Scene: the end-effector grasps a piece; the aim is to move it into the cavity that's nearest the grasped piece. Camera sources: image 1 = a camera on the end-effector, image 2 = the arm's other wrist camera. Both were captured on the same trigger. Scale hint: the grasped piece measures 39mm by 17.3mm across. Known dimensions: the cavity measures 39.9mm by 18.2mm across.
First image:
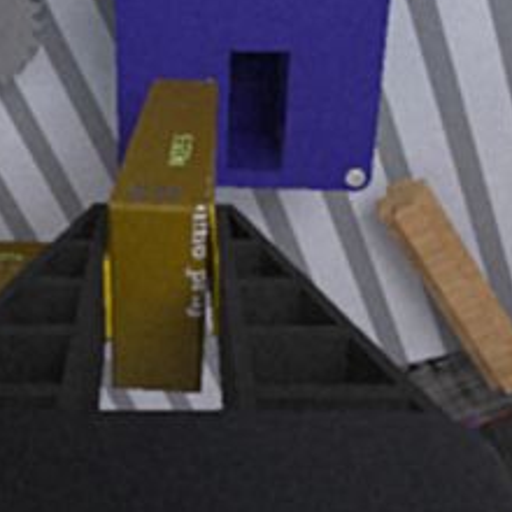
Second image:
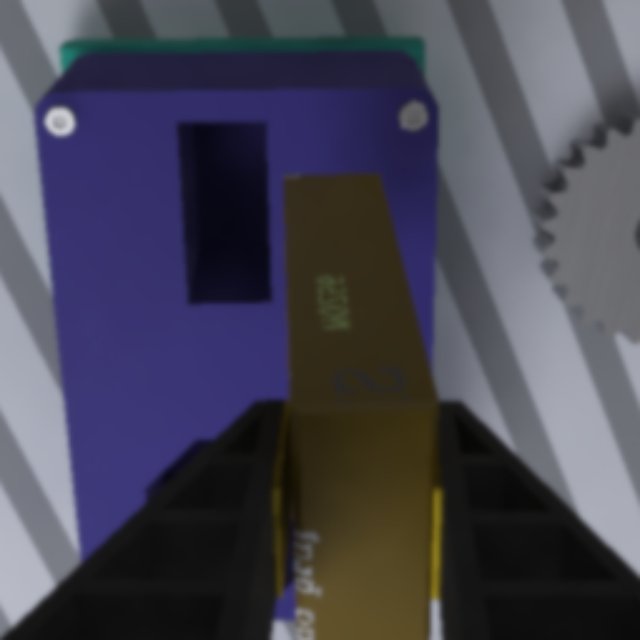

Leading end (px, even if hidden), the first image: (184, 146)
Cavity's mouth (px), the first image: (257, 112)
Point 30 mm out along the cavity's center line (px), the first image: (260, 149)
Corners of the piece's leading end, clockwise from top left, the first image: (157, 81), (214, 83), (211, 208), (157, 206)
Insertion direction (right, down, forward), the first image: [0.07, -0.38, 0.92]
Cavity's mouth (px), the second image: (225, 215)
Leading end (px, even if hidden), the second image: (332, 272)
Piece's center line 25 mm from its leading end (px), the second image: (339, 331)
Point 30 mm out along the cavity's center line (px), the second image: (218, 265)
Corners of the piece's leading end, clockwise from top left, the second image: (288, 177), (374, 176), (373, 360), (292, 362)
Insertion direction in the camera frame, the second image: [-0.06, -0.38, 0.92]
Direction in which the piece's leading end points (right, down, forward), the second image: [-0.07, -0.42, 0.90]
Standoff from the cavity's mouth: 31.9 mm
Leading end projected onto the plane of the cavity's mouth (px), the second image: (326, 218)
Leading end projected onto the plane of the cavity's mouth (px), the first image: (189, 107)

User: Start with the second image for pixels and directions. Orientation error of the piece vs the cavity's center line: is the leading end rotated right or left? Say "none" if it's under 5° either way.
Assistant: none

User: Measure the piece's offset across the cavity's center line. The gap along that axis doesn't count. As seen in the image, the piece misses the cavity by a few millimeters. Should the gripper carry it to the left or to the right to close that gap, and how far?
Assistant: To the left, 21.1 mm

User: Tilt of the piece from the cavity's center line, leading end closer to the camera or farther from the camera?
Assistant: Closer

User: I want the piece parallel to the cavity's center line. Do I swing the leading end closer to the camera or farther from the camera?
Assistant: Farther
